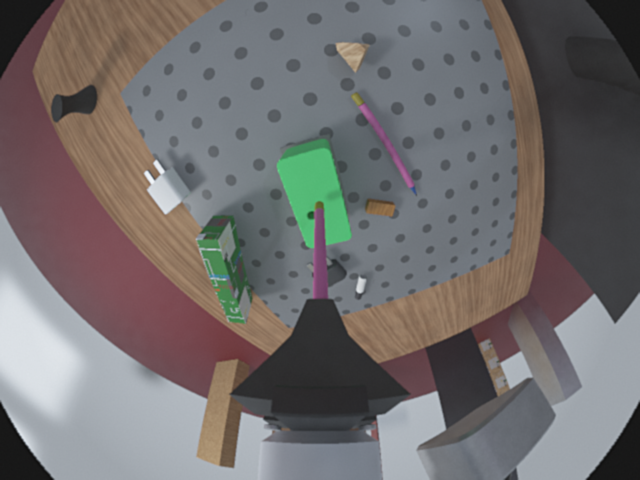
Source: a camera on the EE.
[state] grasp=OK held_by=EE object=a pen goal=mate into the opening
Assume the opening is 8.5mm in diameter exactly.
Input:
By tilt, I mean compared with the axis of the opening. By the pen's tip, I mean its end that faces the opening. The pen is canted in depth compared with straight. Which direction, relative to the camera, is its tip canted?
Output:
Toward the camera
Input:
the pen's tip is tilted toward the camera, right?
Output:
yes
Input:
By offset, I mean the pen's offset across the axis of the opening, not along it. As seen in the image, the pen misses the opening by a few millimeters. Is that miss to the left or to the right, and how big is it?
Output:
To the right, 5.8 mm
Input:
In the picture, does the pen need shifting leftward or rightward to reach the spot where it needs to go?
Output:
It needs shifting leftward.
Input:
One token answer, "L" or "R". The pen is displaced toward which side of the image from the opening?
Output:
R
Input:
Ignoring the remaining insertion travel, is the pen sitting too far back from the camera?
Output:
No.
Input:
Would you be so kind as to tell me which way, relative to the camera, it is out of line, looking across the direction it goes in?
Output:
Toward the camera
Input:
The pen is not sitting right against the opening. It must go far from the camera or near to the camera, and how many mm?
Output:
Far from the camera, by 14.2 mm.
